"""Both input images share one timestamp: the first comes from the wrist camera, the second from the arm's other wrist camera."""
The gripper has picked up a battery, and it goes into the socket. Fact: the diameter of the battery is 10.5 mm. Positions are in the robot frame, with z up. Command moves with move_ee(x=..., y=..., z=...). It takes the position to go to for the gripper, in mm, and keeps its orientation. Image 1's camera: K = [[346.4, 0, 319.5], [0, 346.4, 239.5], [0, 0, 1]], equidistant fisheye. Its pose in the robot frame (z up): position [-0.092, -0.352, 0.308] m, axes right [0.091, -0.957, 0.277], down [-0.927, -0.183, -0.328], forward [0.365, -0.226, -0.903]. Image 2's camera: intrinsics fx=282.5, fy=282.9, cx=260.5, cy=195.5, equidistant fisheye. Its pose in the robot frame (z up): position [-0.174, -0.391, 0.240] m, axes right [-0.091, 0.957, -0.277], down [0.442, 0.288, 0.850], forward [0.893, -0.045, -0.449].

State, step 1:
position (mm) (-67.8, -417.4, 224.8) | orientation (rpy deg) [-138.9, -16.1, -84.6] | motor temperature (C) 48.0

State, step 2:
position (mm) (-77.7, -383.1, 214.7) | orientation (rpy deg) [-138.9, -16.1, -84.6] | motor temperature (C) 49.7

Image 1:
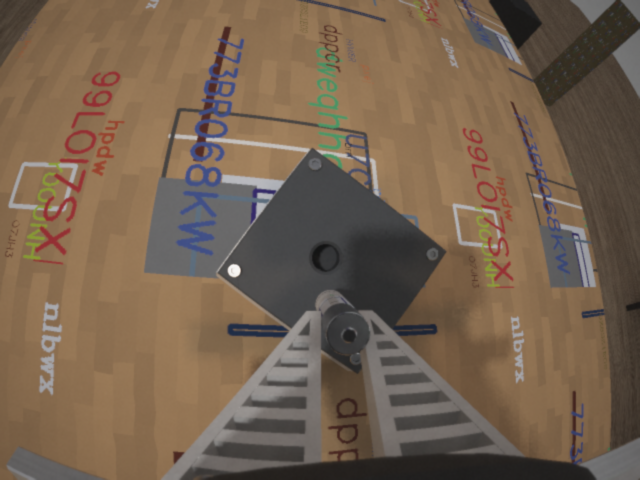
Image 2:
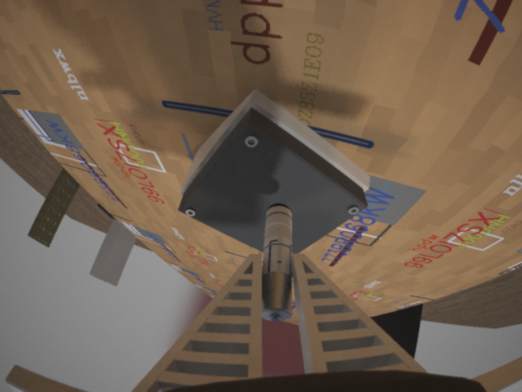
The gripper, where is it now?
(-77.7, -383.1, 214.7)
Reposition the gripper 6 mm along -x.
move_ee(x=-83.7, y=-383.1, z=214.7)
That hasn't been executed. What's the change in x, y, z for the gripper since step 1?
(-9.9, 34.3, -10.1)
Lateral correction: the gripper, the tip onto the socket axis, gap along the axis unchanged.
move_ee(x=-62.6, y=-379.9, z=219.5)
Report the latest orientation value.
[-138.9, -16.1, -84.6]
